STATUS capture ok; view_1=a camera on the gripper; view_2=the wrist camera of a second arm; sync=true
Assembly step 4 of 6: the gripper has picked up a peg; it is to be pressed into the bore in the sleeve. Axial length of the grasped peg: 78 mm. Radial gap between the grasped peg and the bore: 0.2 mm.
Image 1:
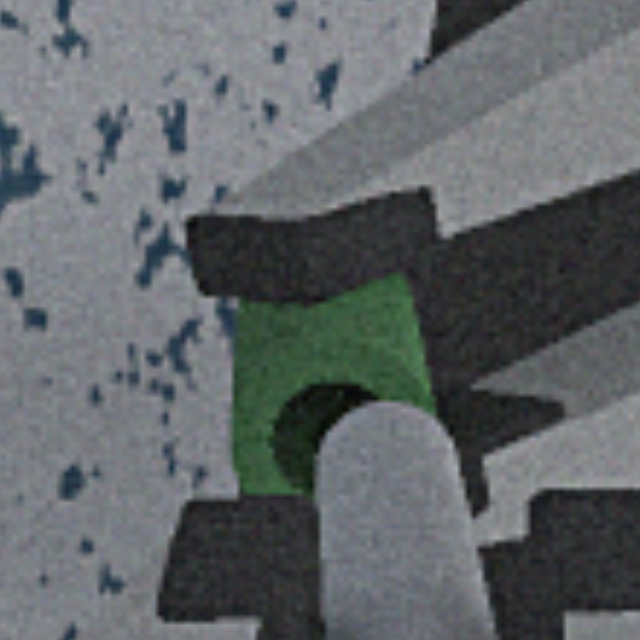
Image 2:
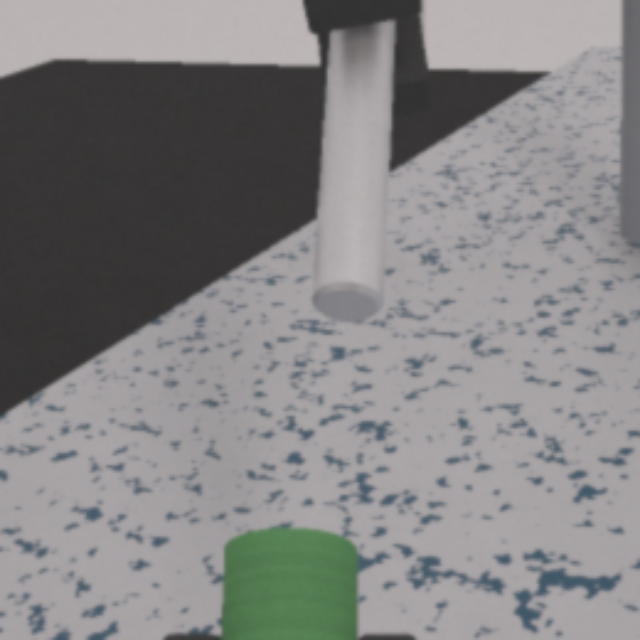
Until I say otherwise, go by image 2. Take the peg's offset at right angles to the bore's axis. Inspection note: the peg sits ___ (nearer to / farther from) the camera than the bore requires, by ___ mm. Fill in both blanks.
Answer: Nearer to, 4.3 mm
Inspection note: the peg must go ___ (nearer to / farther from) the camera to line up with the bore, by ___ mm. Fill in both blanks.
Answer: Farther from, 4.3 mm
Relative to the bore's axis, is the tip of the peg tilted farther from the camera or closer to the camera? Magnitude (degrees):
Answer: 0.0°
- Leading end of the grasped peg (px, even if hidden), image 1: (386, 468)
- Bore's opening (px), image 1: (334, 440)
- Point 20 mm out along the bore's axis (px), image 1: (340, 522)
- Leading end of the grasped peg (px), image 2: (347, 306)
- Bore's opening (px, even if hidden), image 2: (291, 551)
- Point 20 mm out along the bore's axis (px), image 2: (293, 404)
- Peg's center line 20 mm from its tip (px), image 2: (354, 179)
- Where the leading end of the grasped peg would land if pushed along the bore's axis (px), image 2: (347, 539)
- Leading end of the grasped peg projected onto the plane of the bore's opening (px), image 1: (370, 345)
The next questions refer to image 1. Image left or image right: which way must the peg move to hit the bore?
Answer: Image left
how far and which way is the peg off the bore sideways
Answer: 3.5 mm right
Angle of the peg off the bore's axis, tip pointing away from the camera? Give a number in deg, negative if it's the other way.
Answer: 2.9
